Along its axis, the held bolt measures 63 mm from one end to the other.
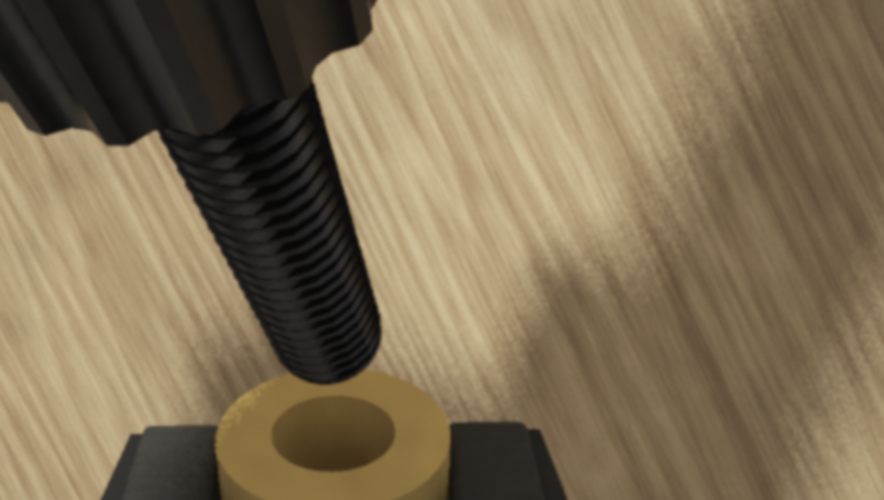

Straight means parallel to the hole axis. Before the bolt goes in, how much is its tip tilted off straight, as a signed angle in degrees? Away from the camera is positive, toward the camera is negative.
+31°

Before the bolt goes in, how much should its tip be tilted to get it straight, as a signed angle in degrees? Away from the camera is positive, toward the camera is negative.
-31°

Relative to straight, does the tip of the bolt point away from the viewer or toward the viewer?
away

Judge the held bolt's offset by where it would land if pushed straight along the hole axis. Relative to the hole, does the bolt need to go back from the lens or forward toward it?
Forward toward the lens, 4.7 mm.

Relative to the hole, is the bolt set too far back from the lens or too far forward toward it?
Too far back from the lens, 4.7 mm.

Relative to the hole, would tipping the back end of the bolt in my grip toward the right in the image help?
Yes

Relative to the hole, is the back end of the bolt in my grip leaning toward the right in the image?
No
